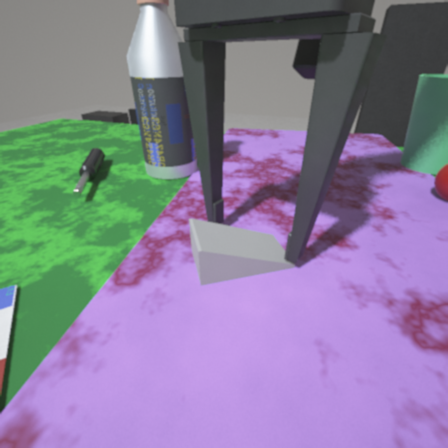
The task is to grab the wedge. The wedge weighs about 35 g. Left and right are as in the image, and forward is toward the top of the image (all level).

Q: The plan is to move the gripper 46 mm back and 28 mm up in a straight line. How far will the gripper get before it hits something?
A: About 18 mm
